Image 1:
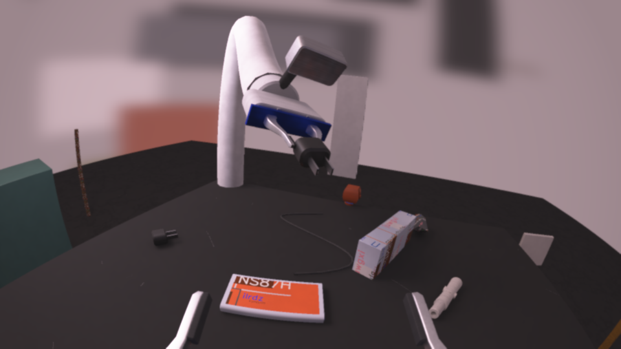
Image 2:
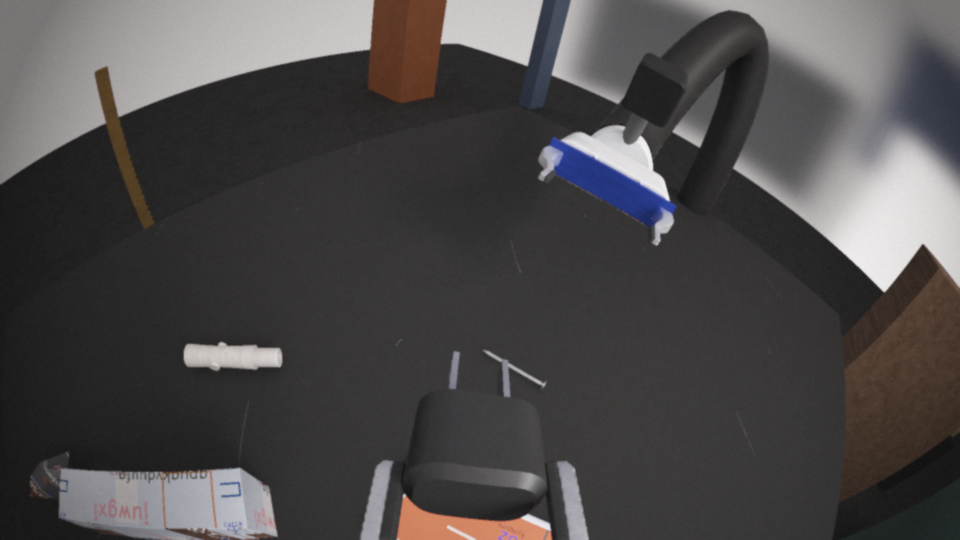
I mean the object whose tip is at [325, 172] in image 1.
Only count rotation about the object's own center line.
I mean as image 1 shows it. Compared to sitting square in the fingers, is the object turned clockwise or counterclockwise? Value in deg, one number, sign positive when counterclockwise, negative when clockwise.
+11
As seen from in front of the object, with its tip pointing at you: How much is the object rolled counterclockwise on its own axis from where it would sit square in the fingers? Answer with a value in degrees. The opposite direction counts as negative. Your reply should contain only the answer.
+11
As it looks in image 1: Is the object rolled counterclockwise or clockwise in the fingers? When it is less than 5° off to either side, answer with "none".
counterclockwise
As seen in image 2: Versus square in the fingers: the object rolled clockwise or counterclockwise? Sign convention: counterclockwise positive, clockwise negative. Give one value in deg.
-11
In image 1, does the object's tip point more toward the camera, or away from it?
toward
